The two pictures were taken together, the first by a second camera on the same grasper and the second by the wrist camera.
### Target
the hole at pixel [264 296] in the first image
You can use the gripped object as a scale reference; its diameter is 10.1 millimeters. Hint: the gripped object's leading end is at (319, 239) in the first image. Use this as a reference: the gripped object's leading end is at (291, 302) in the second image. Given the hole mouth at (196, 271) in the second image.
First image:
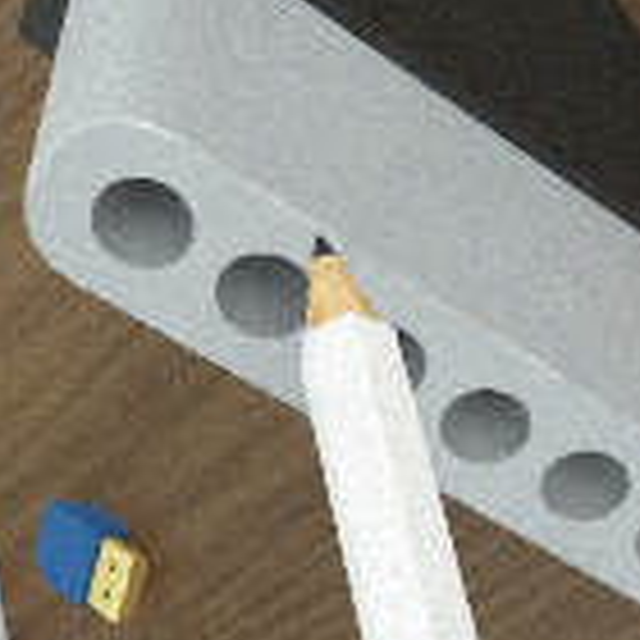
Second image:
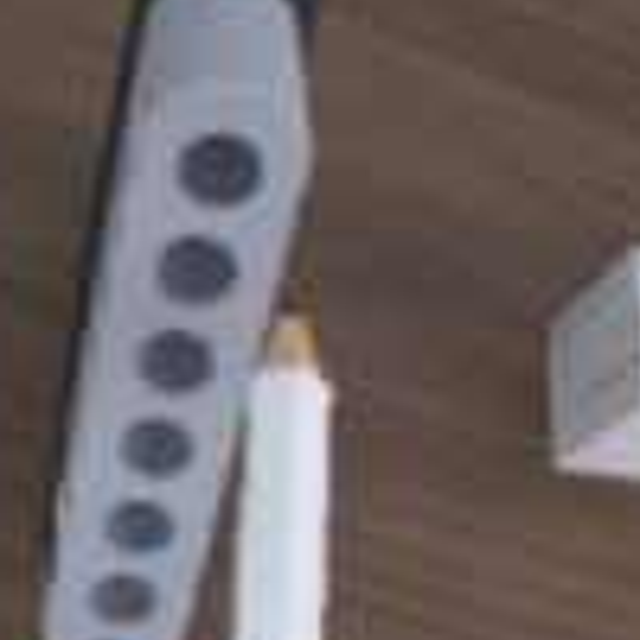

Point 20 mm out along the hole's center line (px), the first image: (254, 416)
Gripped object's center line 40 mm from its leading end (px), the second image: (279, 562)
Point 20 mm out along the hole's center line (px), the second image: (194, 356)
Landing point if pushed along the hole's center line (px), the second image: (290, 282)
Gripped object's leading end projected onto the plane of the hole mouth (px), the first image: (321, 211)
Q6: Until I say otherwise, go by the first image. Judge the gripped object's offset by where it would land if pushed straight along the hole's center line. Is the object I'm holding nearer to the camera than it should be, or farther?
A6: It's nearer than it should be.
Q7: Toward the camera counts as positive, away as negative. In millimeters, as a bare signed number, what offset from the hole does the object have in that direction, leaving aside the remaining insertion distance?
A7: 11
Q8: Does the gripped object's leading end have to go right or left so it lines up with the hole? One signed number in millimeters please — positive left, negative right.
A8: 5
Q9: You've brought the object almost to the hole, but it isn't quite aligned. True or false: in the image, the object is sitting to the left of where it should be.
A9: False
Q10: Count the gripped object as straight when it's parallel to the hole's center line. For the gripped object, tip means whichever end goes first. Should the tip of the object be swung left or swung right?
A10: It should be swung right.
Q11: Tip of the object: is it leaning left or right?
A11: Left.
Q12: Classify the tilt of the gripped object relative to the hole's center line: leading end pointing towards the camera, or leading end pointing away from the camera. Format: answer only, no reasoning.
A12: Towards
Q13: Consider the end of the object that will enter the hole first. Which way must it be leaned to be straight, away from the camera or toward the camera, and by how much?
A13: Away from the camera, 8°
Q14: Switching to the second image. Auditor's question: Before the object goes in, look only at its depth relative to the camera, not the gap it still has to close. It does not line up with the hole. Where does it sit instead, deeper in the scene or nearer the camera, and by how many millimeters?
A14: Deeper in the scene, 2 mm
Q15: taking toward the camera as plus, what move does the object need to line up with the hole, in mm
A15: +2 mm
